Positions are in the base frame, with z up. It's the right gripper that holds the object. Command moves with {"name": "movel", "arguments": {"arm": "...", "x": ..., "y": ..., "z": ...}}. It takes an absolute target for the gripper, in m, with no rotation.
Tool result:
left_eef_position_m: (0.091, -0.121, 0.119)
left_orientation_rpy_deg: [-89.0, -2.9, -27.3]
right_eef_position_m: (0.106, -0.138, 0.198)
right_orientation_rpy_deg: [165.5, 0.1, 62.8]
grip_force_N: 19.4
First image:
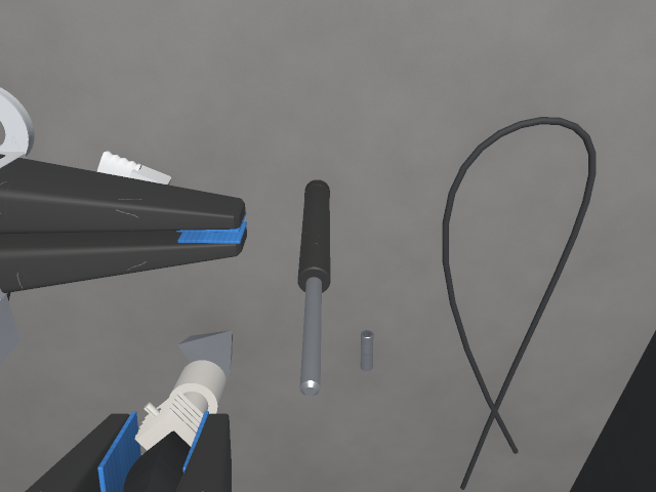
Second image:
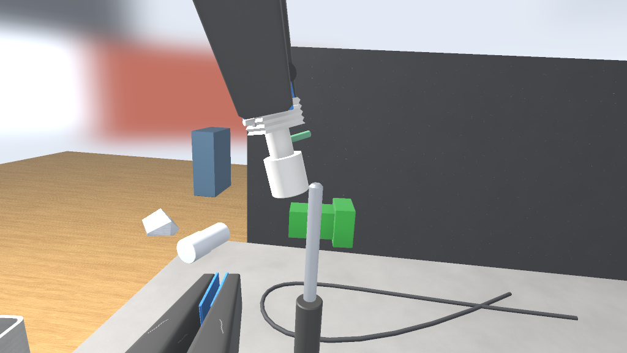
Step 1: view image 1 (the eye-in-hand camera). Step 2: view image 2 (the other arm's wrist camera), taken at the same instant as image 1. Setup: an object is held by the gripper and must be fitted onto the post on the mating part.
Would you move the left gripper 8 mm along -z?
{"name": "movel", "arguments": {"arm": "left", "x": 0.091, "y": -0.121, "z": 0.111}}
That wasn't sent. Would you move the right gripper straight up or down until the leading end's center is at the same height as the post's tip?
{"name": "movel", "arguments": {"arm": "right", "x": 0.106, "y": -0.138, "z": 0.192}}
